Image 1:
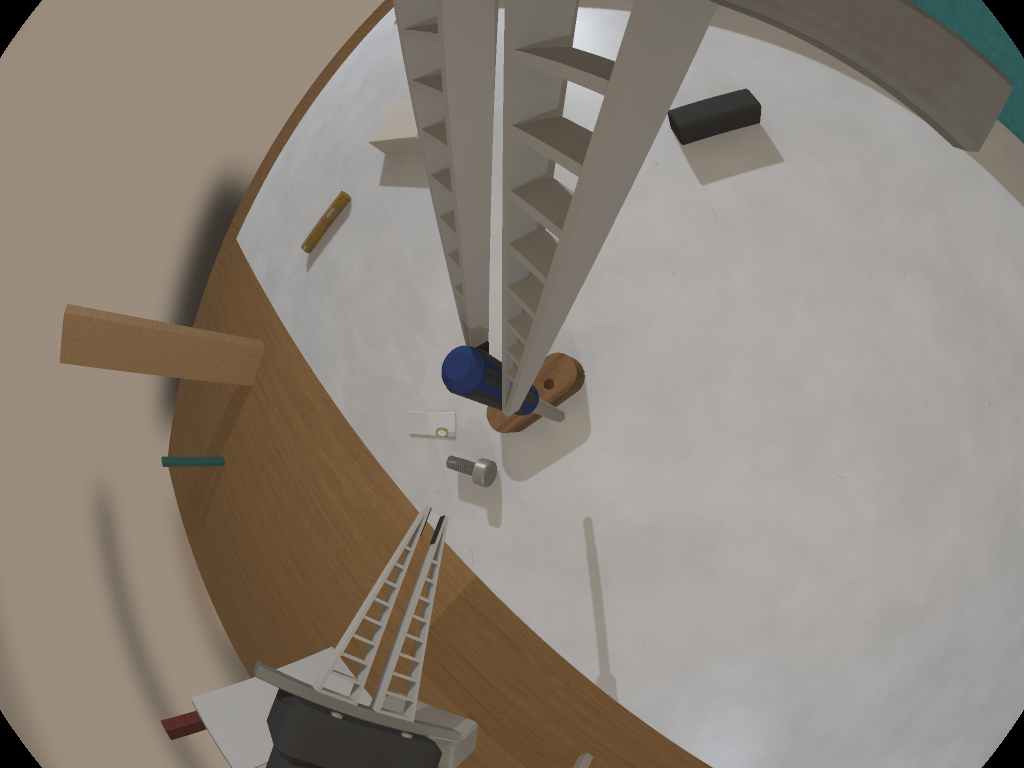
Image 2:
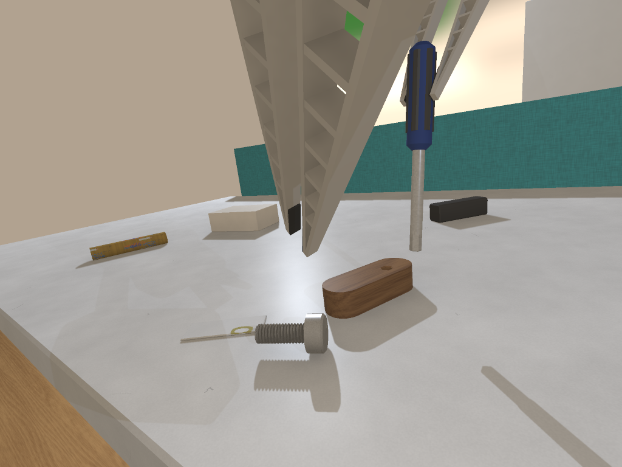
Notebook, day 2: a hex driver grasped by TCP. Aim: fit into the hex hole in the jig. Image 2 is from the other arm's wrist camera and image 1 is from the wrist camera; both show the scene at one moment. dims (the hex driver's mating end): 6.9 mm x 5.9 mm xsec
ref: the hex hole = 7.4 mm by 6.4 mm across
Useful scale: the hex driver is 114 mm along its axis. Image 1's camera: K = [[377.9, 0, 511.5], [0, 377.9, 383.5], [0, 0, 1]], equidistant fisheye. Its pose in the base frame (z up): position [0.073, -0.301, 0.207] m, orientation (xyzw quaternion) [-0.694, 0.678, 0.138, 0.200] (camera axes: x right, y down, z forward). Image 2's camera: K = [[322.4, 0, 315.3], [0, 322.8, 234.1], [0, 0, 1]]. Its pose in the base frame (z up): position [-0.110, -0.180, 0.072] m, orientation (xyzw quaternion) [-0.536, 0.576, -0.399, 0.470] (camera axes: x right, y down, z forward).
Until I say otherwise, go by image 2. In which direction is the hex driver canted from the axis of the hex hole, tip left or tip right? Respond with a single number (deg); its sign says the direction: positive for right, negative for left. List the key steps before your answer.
Tip at (415, 250)
50 mm back along its center line: (418, 164)
If it were straight, that would be at (411, 164)
The difference has a component of 7.1 px right
At about 1.87 px/mm, that's 7.1 / 1.87 = 3.8 mm
Its tail end leans asin(3.8 / 50) = 4° that way, so its tip points left
Answer: -4
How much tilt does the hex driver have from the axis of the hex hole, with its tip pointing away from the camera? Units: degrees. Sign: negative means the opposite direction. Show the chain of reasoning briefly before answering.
If it were straight, the hex driver would be seen about 72° from end-on
It's seen about 80° from end-on
Its tail end leans 80 - 72 = 8° farther from the camera, so its tip points closer to the camera
Answer: -8
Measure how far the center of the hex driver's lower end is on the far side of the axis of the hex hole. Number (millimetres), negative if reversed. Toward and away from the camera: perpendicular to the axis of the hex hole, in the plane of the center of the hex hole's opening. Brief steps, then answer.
Image 2: tip at (415, 250), hex hole at (386, 267)
Image 1: tip at (559, 416), hex hole at (548, 384)
Let g be the gap along the axis, d the offset away from image 2's camera, and s the offset to the right in image 2
s ≈ 17.9 mm
In image 2 it looks 9.4 mm out along the axis: 0.94 g + 0.35 d - 0.02 s = 9.4
In image 1 it looks 15.7 mm across the axis (down is positive): -1.0 d = 15.7
Solving: g = 16.2 mm, d = -15.7 mm
Answer: -15.7
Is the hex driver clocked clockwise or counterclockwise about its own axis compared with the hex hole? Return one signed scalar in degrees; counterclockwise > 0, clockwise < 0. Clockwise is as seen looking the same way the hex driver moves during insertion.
8
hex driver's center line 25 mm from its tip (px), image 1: (547, 410)
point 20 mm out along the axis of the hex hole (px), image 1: (535, 381)
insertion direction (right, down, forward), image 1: [0.46, 0.09, 0.88]
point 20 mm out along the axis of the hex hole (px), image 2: (384, 238)
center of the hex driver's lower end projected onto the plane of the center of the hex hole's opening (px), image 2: (416, 276)
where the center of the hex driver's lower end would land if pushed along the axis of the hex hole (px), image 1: (569, 416)
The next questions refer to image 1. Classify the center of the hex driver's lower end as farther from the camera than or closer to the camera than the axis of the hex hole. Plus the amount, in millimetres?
16.3 mm closer
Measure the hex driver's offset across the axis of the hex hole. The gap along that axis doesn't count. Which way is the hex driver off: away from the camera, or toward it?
toward
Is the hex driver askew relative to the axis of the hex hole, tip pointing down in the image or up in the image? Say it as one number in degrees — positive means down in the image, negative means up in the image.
7
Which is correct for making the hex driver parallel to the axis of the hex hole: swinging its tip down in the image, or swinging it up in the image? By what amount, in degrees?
7° up
